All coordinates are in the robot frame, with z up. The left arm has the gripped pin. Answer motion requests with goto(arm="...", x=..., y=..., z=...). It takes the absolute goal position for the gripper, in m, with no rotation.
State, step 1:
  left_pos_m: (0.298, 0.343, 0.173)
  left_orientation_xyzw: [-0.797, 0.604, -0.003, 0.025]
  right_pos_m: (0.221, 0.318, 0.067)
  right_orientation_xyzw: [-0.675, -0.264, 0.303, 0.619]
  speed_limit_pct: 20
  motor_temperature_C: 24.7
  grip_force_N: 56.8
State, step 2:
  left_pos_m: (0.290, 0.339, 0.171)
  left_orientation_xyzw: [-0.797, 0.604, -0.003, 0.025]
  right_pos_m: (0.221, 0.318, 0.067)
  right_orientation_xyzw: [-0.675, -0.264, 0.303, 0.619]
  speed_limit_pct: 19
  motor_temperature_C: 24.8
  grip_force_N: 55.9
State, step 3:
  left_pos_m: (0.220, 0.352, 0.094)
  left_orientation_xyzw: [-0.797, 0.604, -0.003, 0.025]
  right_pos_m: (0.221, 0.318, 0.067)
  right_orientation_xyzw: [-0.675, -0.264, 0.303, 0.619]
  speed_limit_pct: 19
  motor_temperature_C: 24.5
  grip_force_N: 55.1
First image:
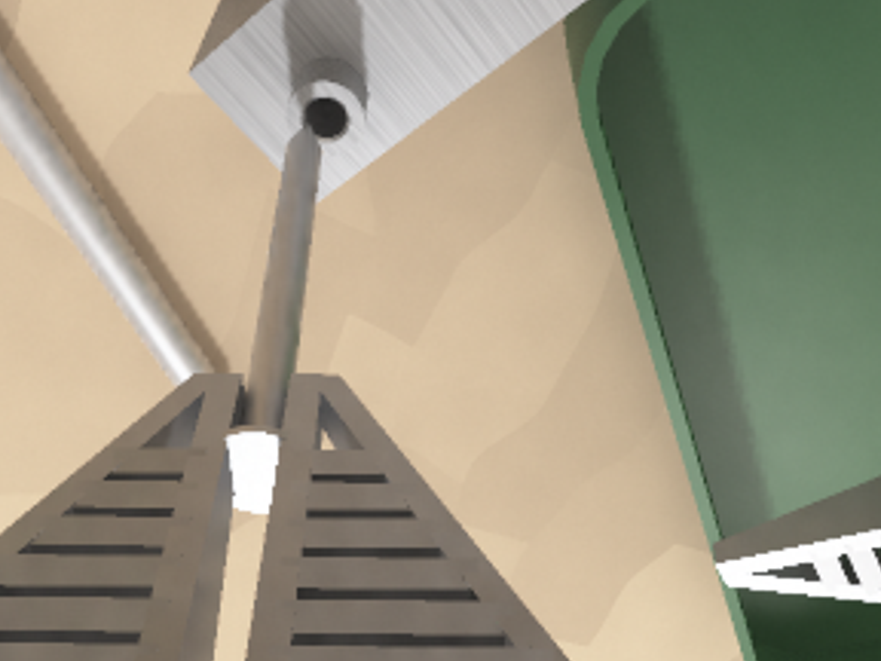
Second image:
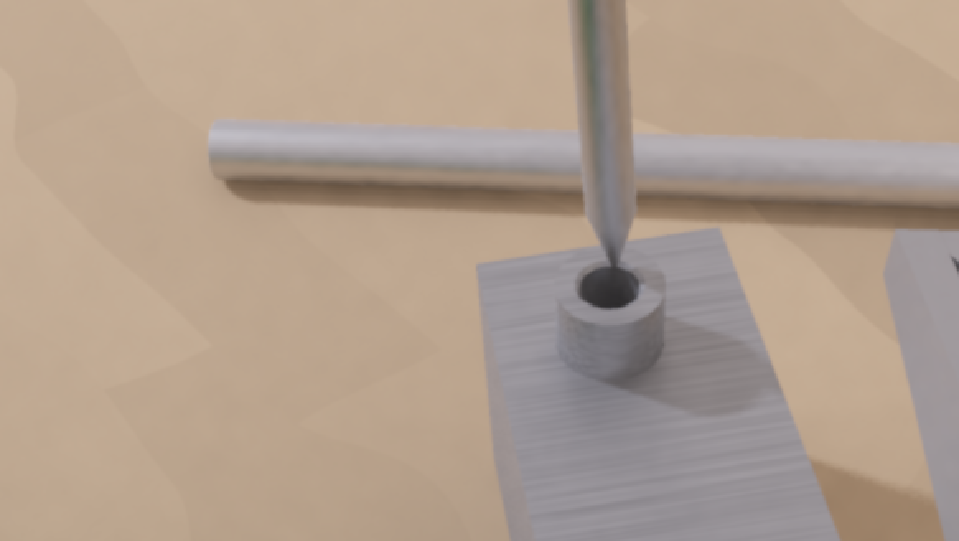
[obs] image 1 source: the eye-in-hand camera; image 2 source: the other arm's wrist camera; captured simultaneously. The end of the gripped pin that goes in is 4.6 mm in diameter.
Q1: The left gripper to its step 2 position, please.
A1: goto(arm="left", x=0.290, y=0.339, z=0.171)
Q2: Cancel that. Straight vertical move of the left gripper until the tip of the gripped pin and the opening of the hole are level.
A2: goto(arm="left", x=0.220, y=0.352, z=0.094)
